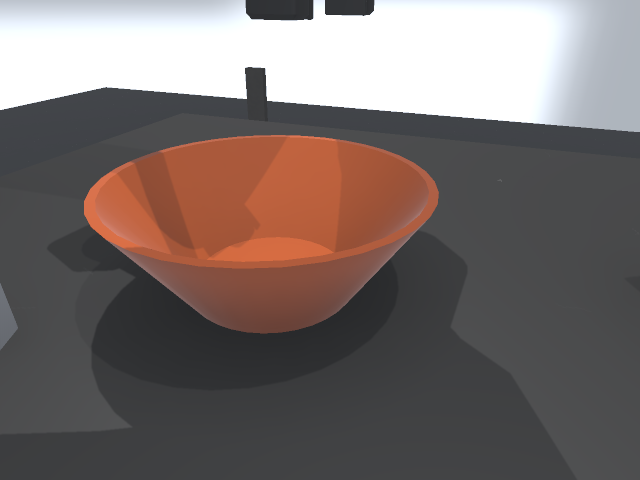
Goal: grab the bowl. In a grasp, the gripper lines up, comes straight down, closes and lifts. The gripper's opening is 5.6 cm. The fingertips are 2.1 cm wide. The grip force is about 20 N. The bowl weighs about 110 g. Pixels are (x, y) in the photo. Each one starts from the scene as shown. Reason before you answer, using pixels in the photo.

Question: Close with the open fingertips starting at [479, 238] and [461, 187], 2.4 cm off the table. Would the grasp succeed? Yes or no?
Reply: Way in: clear.
Between the pads: nothing. They close 1.0 cm to the side of it.
Answer: No

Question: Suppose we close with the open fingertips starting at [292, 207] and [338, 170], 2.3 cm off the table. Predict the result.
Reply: Way in: clear.
The fingers overlap it by 2.3 cm from their tips.
Width at the pads: 1.8 cm
Once gripped, the pads press on it about 20° from head-on.
Weight: about 110 g
Center of mass: [270, 239], 5.6 cm horizontally from the middle of where it's gripped
That's more twist than the pads can resist.
Answer: It swings in the fingers, since they grip too far from its center of mass.
